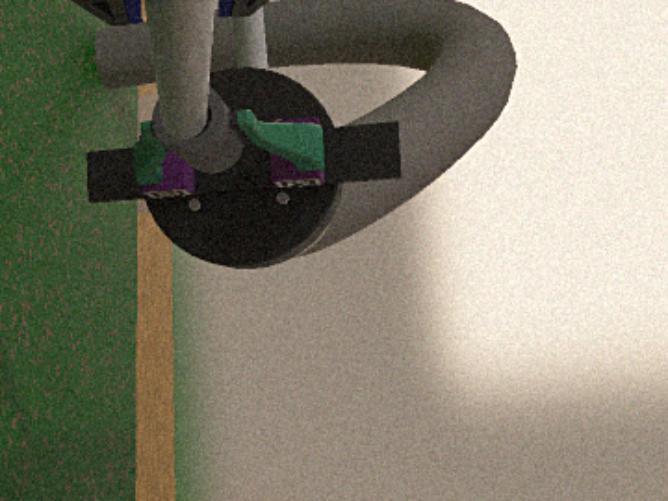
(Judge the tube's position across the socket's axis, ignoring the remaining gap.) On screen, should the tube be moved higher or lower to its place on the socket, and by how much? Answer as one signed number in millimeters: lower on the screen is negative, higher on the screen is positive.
+2 mm
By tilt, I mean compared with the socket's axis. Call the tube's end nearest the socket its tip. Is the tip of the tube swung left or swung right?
It's swung left.
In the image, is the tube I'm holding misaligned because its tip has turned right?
No
